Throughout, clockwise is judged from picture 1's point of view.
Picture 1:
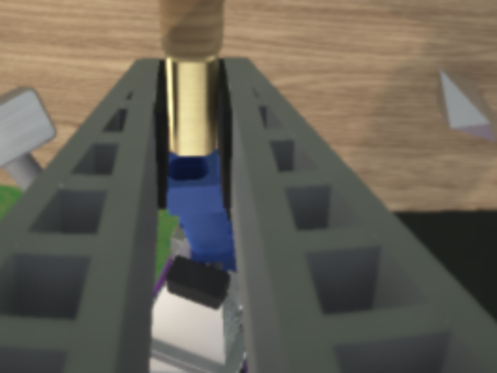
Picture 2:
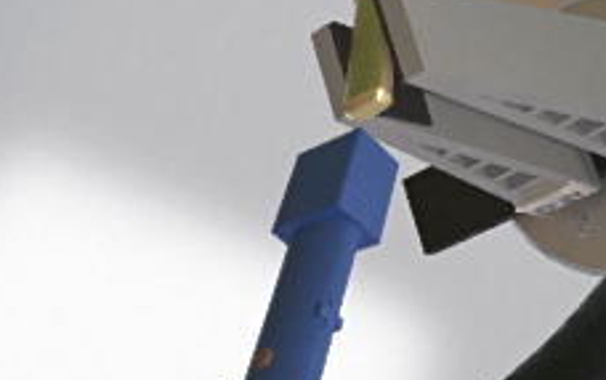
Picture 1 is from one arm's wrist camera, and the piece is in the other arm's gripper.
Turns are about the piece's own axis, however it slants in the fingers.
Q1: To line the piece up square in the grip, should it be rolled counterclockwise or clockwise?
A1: clockwise

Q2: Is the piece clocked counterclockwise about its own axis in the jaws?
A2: yes
